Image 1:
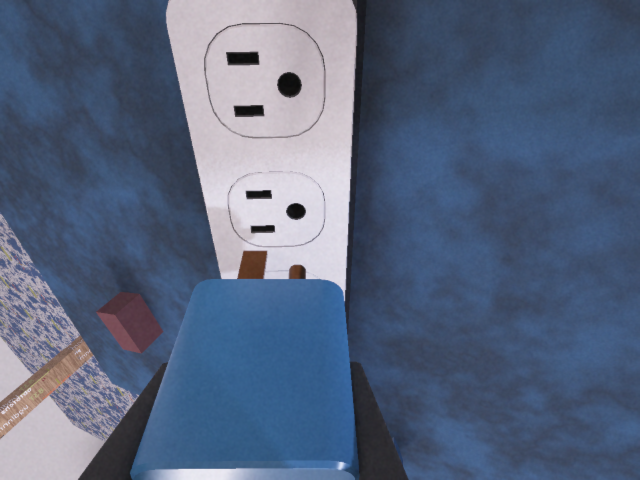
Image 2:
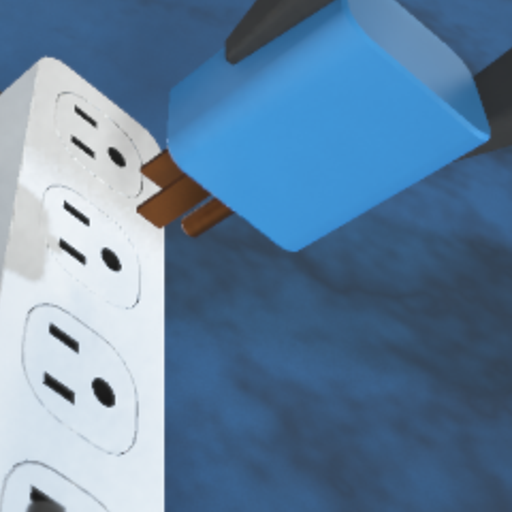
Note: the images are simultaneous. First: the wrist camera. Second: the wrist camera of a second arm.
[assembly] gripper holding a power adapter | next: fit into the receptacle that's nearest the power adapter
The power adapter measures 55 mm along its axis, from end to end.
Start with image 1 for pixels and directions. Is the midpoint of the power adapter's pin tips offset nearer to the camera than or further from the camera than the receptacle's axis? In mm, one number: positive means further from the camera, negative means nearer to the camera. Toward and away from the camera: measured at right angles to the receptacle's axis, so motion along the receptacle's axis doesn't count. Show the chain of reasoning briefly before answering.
Image 1: tip at (276, 269), receptacle at (277, 212)
Image 2: tip at (166, 212), receptacle at (91, 245)
Let g be the gap along the axis, d the offset away from image 1's camera, and s the offset to the right in image 1
s ≈ 1.2 mm
In image 1 it looks 15.8 mm out along the axis: 0.53 g + 0.85 d - 0.01 s = 15.8
In image 2 it looks 16.1 mm out along the axis: 0.86 g - 0.47 d + 0.19 s = 16.1
Solving: g = 21.3 mm, d = 5.3 mm
=> 5.3

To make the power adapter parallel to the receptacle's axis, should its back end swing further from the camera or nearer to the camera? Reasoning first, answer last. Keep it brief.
Tip at (276, 269)
50 mm back along its center line: (254, 465)
If it were straight, that would be at (260, 461)
The difference has a component of 4.4 px further from the camera
At about 2.69 px/mm, that's 4.4 / 2.69 = 1.6 mm
Its back end leans asin(1.6 / 50) = 2° that way, so its tip points nearer to the camera
=> nearer

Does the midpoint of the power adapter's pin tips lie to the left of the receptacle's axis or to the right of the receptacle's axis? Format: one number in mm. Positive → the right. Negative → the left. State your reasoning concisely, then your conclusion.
Tip at (276, 269), receptacle at (277, 212)
Gap along the axis ≈ 21.2 mm
Pushed straight in, it lands at (279, 226)
Its miss has a component of 3.8 px to the right
Scale that way ≈ 3.16 px/mm
Offset = 3.8 / 3.16 = 1.2 mm
=> 1.2

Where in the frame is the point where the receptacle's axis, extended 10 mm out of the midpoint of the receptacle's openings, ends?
(275, 230)

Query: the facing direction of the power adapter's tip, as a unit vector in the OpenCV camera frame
[-0.01, -0.61, 0.79]

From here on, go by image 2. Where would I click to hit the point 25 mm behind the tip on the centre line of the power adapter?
(267, 144)

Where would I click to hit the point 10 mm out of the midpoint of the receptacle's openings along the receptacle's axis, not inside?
(125, 222)

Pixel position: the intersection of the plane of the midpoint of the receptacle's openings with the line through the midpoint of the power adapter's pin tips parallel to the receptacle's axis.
(91, 263)

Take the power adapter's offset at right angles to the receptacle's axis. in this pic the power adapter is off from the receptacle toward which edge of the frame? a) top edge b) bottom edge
b

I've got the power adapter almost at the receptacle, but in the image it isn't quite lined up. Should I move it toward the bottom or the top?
top
